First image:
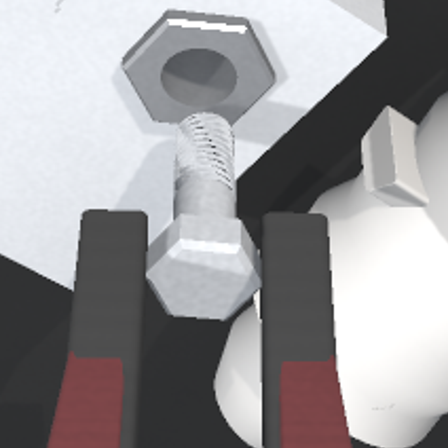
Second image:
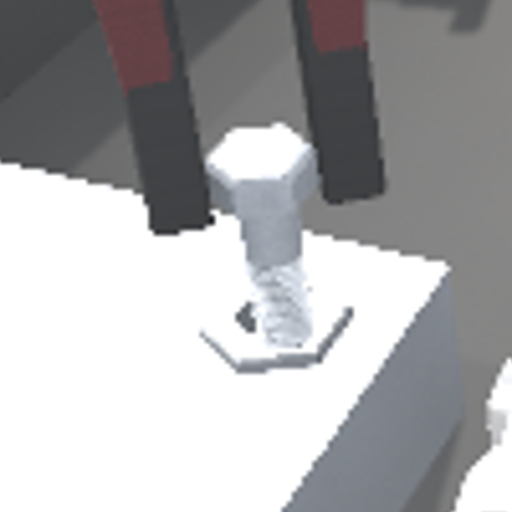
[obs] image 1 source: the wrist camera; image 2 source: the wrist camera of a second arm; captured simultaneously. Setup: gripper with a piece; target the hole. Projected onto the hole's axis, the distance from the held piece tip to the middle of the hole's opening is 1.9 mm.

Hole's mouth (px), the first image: (198, 78)
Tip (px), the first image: (204, 134)
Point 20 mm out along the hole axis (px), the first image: (195, 222)
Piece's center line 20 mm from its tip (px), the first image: (203, 274)
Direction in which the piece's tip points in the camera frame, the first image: [-0.02, -0.58, 0.81]
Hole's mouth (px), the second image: (274, 313)
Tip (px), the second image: (287, 333)
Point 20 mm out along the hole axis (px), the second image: (246, 154)
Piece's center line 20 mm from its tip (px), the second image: (260, 165)
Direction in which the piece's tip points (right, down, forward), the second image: [0.03, 0.79, 0.61]
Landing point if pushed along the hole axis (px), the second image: (290, 348)
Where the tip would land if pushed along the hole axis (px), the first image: (205, 121)

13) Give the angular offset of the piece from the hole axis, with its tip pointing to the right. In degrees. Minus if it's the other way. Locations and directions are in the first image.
0

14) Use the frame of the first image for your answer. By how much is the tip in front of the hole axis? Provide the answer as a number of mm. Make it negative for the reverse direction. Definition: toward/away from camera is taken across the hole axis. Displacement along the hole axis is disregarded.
-5.7

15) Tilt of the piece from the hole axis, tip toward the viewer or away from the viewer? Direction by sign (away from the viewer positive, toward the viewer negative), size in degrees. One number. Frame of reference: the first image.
+3

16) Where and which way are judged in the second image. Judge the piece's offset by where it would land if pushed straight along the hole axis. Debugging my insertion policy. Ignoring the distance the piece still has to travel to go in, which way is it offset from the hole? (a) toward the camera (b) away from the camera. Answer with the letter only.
a

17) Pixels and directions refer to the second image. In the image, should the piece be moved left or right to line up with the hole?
Left

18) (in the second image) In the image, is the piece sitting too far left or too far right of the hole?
Right
